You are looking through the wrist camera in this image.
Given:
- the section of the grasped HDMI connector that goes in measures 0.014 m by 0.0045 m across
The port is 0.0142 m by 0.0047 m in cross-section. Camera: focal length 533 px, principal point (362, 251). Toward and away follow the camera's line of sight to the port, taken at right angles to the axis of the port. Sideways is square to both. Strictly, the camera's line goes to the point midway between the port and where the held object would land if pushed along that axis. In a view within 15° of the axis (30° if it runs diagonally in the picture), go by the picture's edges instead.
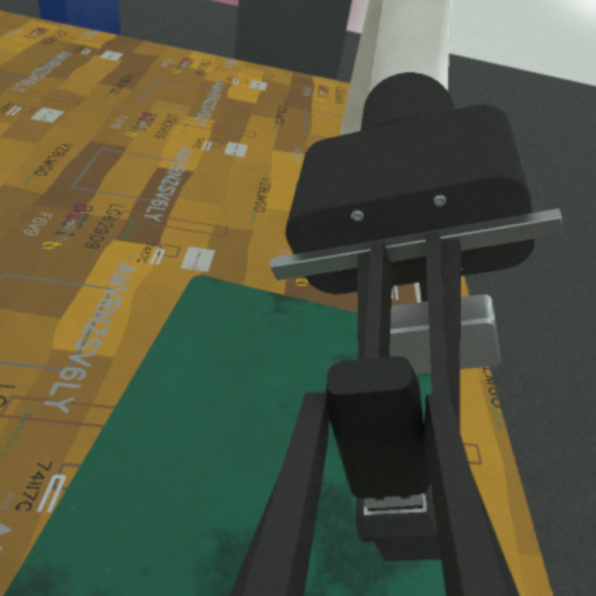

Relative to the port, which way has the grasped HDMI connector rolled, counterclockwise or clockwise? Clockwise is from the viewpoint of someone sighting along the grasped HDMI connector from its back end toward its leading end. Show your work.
Across its leading end, its midline runs from (366, 500) to (422, 496)
Matched to the port, that would run from (366, 497) to (422, 498)
So it's rolled about 5° counterclockwise
Final answer: Counterclockwise
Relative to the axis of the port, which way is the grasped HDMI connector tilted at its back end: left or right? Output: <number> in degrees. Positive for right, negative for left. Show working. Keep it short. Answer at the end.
Leading end at (393, 498)
30 mm back along its center line: (379, 426)
If it were straight, that would be at (361, 427)
The difference has a component of 16.6 px right
At about 4.66 px/mm, that's 16.6 / 4.66 = 3.6 mm
Its back end leans asin(3.6 / 30) = 7° that way, so its leading end points left
Final answer: 7
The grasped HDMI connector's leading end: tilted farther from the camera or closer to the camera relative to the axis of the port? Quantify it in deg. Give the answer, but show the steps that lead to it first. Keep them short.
Leading end at (393, 498)
30 mm back along its center line: (379, 426)
If it were straight, that would be at (361, 427)
The difference has a component of 6.4 px closer to the camera
At about 3.8 px/mm, that's 6.4 / 3.8 = 1.7 mm
Its back end leans asin(1.7 / 30) = 3° that way, so its leading end points farther from the camera
Final answer: Farther, 3°
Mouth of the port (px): (395, 500)
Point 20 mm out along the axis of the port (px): (374, 456)
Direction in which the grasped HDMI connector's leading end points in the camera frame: [0.14, 0.79, 0.59]
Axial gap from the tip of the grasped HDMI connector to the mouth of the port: 1.2 mm
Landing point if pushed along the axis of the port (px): (395, 500)
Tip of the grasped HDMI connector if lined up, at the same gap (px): (393, 498)
